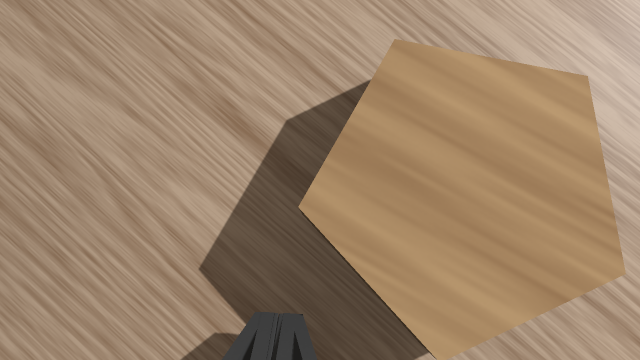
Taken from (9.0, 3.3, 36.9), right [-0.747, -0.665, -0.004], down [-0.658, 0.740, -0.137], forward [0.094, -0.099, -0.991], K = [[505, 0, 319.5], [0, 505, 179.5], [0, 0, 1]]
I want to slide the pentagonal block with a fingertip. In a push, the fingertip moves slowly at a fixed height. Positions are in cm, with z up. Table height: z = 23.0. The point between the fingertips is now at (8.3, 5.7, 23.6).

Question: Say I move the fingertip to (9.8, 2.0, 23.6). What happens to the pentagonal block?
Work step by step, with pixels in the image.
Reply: The push goes from (278, 338) to (333, 192).
In the image, it goes mostly up.
The center of mass is at (455, 193). Projected to the push's height, it's at (449, 195).
The push's line passes left of the center of mass.
Pushing up, left of the center of mass, turns it clockwise.
Answer: It slides, and turns clockwise by about 20° (seen from above).
